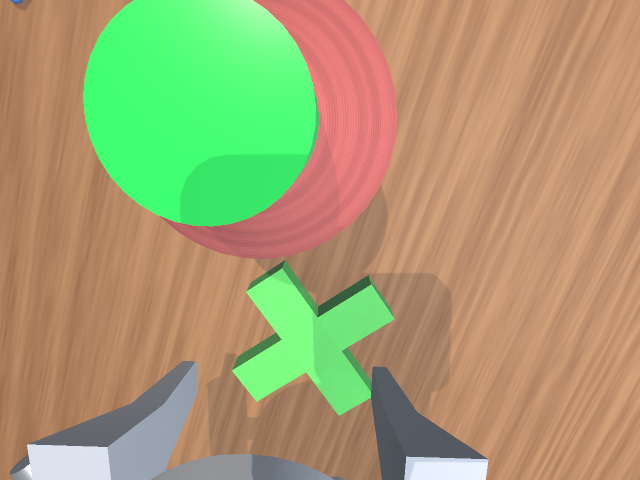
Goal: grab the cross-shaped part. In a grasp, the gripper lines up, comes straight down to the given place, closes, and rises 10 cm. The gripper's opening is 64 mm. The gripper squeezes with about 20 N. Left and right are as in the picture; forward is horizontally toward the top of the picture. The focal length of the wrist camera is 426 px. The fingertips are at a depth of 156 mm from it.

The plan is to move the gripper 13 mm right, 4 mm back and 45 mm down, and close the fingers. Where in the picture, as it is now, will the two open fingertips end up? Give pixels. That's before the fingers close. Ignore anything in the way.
(252, 331) and (388, 335)

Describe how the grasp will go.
It's held firmly, and lifts cleanly.
